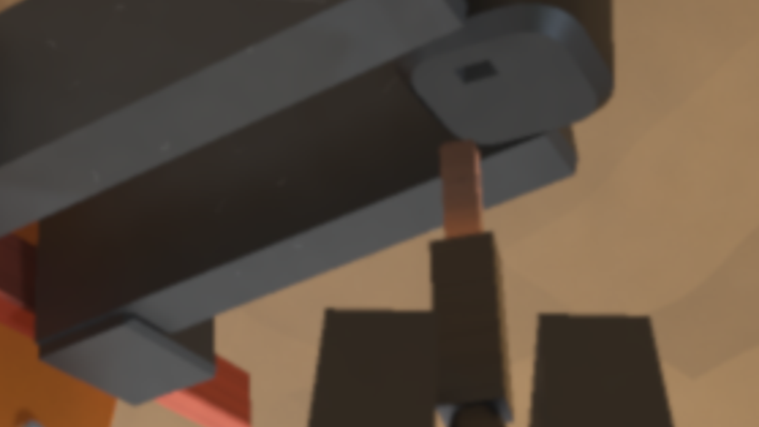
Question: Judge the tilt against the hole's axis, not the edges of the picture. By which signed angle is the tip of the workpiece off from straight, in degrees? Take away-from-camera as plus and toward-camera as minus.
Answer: +10°
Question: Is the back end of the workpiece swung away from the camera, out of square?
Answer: No
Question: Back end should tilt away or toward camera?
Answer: away
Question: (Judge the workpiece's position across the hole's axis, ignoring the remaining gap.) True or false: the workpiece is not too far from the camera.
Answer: False
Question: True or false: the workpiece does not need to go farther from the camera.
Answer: True
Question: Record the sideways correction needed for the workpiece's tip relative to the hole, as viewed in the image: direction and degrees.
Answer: Right, 4°
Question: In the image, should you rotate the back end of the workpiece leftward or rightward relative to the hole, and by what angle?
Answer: Leftward, 4°
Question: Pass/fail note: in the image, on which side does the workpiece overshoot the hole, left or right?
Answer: Left
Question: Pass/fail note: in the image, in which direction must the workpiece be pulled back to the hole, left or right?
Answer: Right
